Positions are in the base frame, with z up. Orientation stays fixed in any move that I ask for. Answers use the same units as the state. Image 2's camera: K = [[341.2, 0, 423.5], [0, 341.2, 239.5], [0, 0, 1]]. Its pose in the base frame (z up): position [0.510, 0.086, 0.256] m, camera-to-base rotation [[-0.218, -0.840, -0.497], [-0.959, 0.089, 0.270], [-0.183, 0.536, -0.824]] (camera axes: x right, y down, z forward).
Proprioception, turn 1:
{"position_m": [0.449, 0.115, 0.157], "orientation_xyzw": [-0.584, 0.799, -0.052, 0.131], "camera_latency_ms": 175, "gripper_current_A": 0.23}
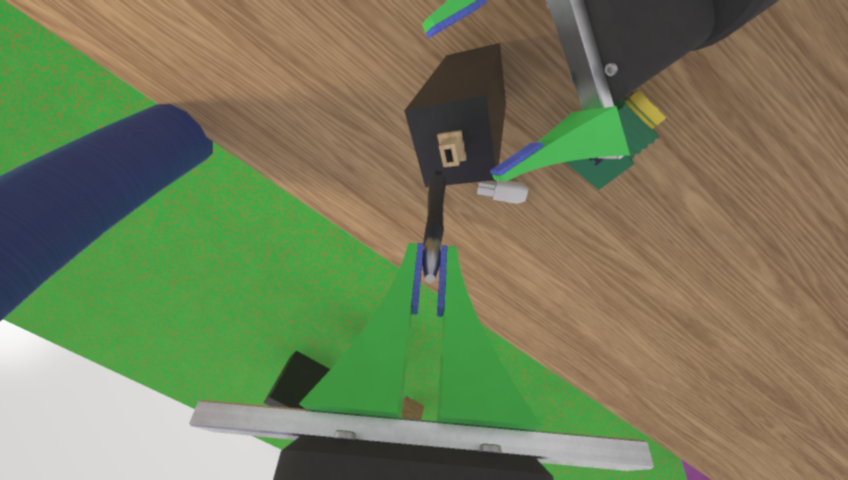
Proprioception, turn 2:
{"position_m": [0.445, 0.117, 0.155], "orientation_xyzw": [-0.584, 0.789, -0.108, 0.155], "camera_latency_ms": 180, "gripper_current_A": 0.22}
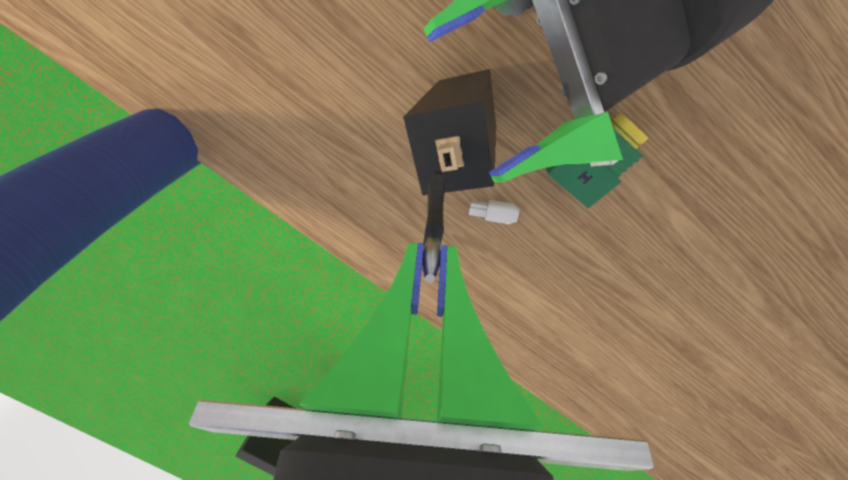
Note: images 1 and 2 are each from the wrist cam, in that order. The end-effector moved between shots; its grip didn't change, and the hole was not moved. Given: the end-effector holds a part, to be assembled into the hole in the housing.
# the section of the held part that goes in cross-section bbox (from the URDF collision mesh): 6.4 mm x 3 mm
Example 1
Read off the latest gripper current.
0.22 A

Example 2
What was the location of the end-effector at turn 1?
[0.449, 0.115, 0.157]
